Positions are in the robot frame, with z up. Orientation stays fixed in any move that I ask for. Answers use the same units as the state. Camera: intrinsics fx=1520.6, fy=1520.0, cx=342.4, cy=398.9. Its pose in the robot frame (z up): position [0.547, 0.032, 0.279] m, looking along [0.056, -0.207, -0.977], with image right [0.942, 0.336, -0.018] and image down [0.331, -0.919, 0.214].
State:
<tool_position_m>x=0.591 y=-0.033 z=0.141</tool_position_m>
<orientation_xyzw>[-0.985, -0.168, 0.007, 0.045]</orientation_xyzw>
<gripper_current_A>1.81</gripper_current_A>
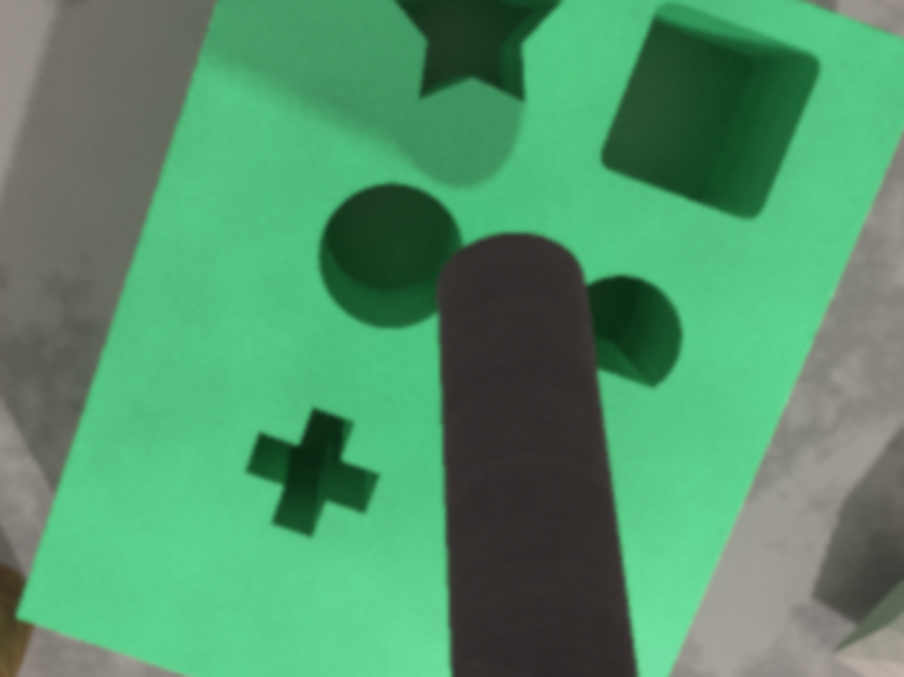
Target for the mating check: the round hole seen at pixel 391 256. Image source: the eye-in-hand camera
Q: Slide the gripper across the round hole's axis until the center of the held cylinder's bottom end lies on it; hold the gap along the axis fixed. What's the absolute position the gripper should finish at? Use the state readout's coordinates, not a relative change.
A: x=0.576 y=-0.037 z=0.141
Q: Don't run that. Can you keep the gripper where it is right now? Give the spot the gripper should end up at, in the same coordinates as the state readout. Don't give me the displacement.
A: x=0.591 y=-0.033 z=0.141
